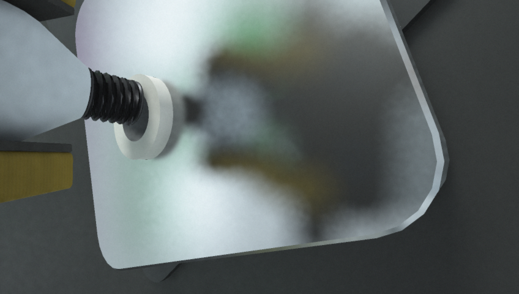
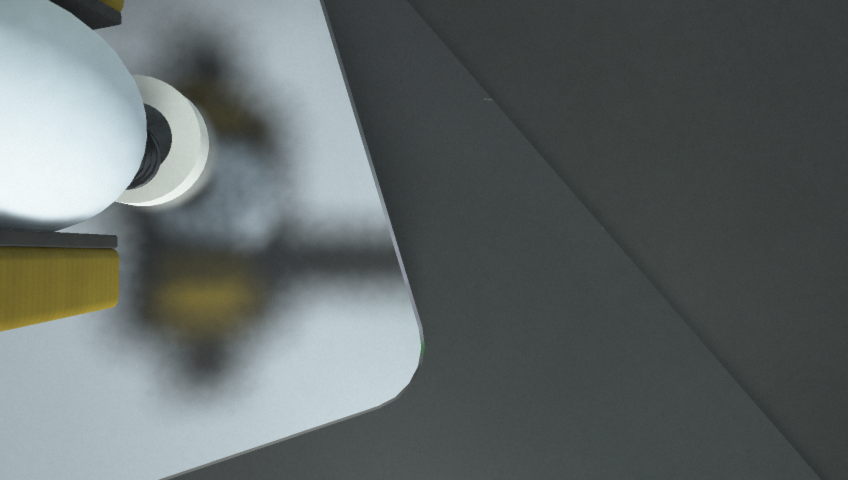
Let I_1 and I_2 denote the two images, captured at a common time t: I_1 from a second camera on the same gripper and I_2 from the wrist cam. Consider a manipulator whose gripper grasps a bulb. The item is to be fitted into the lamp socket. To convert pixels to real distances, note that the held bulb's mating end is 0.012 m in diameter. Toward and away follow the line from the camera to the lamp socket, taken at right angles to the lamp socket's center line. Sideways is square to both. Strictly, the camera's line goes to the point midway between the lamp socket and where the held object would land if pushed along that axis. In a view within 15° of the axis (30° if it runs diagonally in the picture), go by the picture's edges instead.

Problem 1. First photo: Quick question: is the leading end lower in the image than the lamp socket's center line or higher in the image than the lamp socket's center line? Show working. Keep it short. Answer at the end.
Leading end at x=133, y=103, lamp socket at x=134, y=116
Gap along the axis ≈ 0.7 mm
Pushed straight in, it lands at x=136, y=104
Its miss has a component of 12.9 px up in the image
Scale that way ≈ 3.82 px/mm
Offset = 12.9 / 3.82 = 3.4 mm
Answer: higher

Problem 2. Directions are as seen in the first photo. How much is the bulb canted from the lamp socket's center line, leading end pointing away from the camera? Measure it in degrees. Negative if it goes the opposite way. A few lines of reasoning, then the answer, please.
Leading end at x=133, y=103
20 mm back along its center line: x=36, y=83
If it were straight, that would be at x=38, y=88
The difference has a component of 2.8 px away from the camera
At about 1.57 px/mm, that's 2.8 / 1.57 = 1.8 mm
Its tail end leans asin(1.8 / 20) = 5° that way, so its leading end points toward the camera
Answer: -5

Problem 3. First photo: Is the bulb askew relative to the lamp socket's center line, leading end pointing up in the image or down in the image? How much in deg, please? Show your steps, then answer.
Leading end at x=133, y=103
20 mm back along its center line: x=36, y=83
If it were straight, that would be at x=38, y=88
The difference has a component of 4.7 px up in the image
At about 4.94 px/mm, that's 4.7 / 4.94 = 1.0 mm
Its tail end leans asin(1.0 / 20) = 3° that way, so its leading end points down in the image
Answer: 3° down
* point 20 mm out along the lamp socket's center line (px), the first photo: x=41, y=105
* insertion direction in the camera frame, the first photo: [0.59, 0.03, 0.81]
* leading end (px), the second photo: x=125, y=156
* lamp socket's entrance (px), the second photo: x=132, y=138
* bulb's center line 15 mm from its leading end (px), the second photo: x=72, y=138
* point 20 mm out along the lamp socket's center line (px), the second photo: x=46, y=96
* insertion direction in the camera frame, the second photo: [-0.09, 0.04, 1.00]
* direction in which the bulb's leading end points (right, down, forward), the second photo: [-0.17, -0.02, 0.99]
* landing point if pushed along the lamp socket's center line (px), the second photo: x=127, y=157
